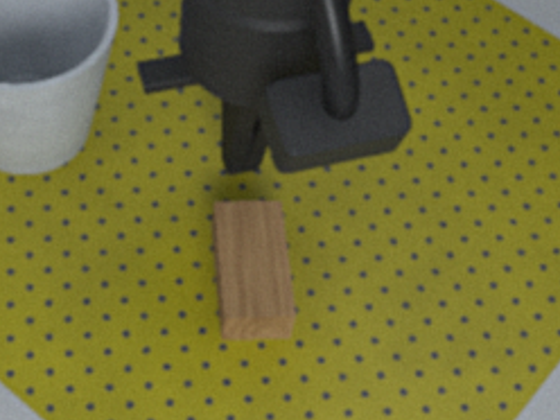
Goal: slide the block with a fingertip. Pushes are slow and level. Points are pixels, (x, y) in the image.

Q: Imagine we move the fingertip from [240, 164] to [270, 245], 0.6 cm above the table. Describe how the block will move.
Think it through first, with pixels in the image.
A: In the image, it goes mostly down.
The center of mass is at [251, 269].
The push's line passes right of the center of mass.
Pushing down, right of the center of mass, turns it clockwise.
Answer: It slides, and turns clockwise by about 10° (seen from above).
